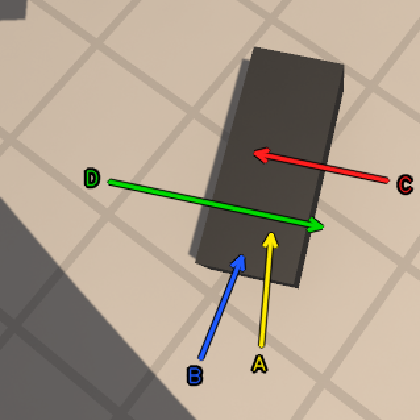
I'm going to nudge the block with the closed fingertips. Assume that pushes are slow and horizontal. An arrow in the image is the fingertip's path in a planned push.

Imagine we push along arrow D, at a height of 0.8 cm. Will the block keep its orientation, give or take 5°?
No

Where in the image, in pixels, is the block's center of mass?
[276, 168]

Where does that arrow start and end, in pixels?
From [110, 182] to [320, 226]
